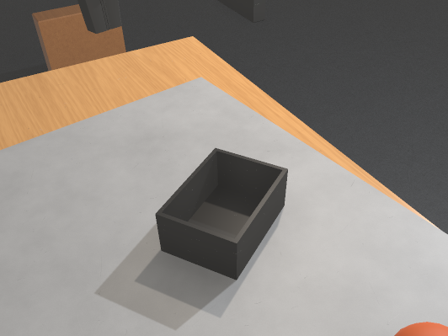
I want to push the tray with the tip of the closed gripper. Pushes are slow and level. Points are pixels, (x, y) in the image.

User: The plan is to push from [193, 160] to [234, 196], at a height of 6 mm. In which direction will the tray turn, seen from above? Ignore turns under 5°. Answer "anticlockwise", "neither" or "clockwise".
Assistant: clockwise
